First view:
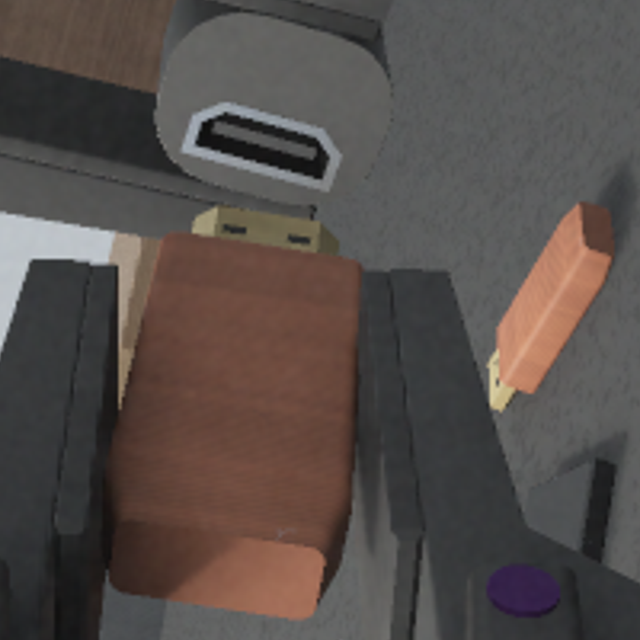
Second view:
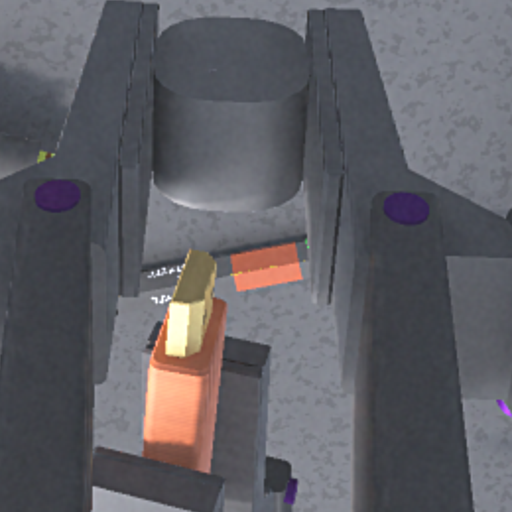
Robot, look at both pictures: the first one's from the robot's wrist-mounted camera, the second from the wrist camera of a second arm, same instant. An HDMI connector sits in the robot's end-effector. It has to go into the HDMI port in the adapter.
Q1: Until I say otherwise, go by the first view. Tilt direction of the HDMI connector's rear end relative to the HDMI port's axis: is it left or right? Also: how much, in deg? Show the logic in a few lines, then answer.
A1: Tip at (266, 232)
30 mm back along its center line: (239, 414)
If it were straight, that would be at (270, 406)
The difference has a component of 31.2 px left
At about 12.2 px/mm, that's 31.2 / 12.2 = 2.6 mm
Its rear end leans asin(2.6 / 30) = 5° that way, so its tip points right
Answer: 5° left
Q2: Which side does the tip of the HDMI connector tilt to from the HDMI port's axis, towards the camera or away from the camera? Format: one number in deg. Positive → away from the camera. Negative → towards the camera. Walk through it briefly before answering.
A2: If it were straight, the HDMI connector would be seen about 28° from end-on
It's seen about 30° from end-on
Its rear end leans 30 - 28 = 2° away from the camera, so its tip points towards the camera
Answer: -2
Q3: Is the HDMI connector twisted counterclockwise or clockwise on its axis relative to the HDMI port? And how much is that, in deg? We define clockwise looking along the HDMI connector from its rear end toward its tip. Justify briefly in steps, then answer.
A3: Across its tip, its midline runs from (194, 220) to (338, 243)
Matched to the HDMI port, that would run from (196, 211) to (335, 253)
So it's rolled about 9° counterclockwise
Answer: 9° counterclockwise
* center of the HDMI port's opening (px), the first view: (264, 143)
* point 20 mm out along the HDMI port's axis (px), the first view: (266, 234)
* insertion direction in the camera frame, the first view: [-0.04, -0.46, 0.89]
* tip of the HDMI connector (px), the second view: (195, 276)
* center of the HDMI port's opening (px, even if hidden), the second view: (199, 158)
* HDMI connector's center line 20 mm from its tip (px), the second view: (184, 391)
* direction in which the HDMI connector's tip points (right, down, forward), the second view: [0.09, -0.94, -0.32]
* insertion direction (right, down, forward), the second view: [0.04, -0.92, -0.39]
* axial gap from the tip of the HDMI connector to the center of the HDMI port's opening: 19.7 mm
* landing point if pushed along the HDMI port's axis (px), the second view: (199, 159)
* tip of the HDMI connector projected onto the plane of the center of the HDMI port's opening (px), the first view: (264, 143)
